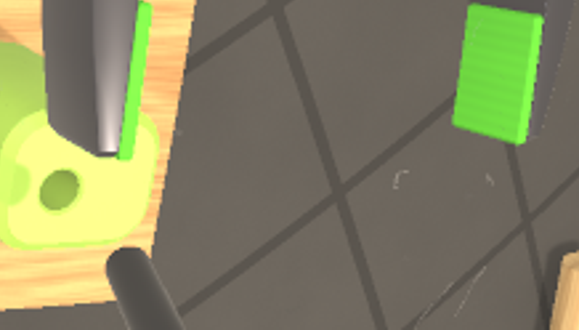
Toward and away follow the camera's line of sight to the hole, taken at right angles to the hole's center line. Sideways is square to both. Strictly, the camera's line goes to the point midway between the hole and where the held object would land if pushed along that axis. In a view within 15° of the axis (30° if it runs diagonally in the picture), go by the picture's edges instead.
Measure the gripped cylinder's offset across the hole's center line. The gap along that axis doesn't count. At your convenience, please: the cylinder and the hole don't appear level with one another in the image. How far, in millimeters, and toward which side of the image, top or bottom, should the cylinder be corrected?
Toward the top, 2.6 mm

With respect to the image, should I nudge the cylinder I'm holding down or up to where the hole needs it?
up

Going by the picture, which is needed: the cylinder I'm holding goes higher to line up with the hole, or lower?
higher

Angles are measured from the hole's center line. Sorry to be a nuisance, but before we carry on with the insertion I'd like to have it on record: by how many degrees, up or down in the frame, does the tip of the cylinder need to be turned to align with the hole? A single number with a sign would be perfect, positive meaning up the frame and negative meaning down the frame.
-12°

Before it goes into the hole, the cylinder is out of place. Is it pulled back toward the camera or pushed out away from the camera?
Pushed out

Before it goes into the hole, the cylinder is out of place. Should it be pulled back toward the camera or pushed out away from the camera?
Pulled back

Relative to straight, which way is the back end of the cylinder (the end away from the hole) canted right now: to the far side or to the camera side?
Camera side

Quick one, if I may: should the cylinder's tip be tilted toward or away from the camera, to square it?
Toward

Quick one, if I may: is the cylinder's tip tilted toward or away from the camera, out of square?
Away
